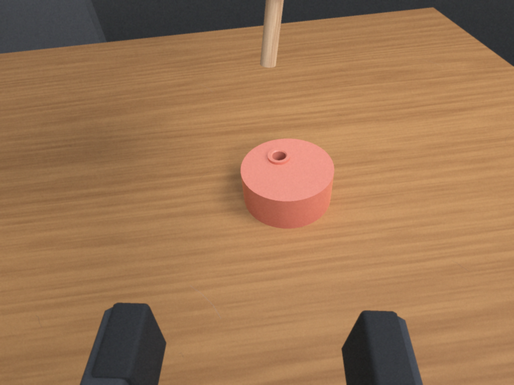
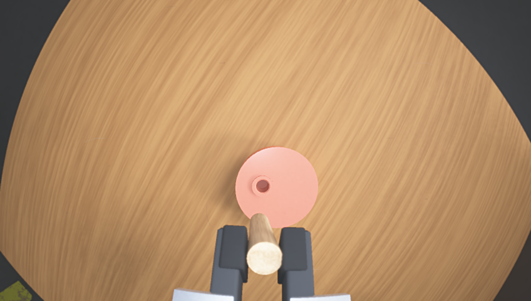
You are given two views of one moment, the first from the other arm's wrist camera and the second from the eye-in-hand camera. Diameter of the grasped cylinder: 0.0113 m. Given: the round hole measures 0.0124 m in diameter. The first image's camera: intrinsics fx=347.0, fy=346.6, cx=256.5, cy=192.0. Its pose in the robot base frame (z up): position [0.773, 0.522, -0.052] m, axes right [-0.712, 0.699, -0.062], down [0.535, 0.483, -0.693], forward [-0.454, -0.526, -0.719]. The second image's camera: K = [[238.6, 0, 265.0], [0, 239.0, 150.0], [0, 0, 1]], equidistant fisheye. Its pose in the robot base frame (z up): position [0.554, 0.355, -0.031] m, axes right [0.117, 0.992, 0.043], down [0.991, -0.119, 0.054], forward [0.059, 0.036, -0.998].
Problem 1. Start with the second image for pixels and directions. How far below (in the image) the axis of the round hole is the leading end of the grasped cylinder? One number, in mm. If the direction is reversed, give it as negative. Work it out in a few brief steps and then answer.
Tip at [259, 222], round hole at [262, 186]
Gap along the axis ≈ 84.4 mm
Pushed straight in, it lands at [257, 191]
Its miss has a component of 4.8 px down in the image
Scale that way ≈ 1.03 px/mm
Offset = 4.8 / 1.03 = 4.7 mm
Answer: 4.7
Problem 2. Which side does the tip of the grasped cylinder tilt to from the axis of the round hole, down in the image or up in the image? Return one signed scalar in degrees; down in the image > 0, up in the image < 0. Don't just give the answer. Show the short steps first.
Tip at [259, 222]
50 mm back along its center line: [262, 243]
If it were straight, that would be at [261, 263]
The difference has a component of 19.1 px up in the image
At about 2.12 px/mm, that's 19.1 / 2.12 = 9.0 mm
Its back end leans asin(9.0 / 50) = 10° that way, so its tip points down in the image
Answer: 10
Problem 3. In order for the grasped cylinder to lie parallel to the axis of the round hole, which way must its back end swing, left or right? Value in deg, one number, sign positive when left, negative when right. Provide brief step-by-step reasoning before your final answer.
Tip at [259, 222]
50 mm back along its center line: [262, 243]
If it were straight, that would be at [261, 263]
The difference has a component of 1.1 px right
At about 2.46 px/mm, that's 1.1 / 2.46 = 0.4 mm
Its back end leans asin(0.4 / 50) = 0° that way
Answer: 0
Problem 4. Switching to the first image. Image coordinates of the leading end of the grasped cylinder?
[267, 64]
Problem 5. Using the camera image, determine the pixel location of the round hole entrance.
[278, 155]
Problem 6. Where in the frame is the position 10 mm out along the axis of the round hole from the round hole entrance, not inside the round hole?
[278, 146]
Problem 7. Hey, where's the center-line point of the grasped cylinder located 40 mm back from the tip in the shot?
[274, 3]
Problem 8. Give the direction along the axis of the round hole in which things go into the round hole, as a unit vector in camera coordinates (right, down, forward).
[0.06, 0.69, 0.72]
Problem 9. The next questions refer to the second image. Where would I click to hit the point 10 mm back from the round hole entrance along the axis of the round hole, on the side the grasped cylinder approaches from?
[262, 188]
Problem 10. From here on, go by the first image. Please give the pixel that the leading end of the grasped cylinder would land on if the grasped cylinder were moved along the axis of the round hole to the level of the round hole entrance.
[271, 154]
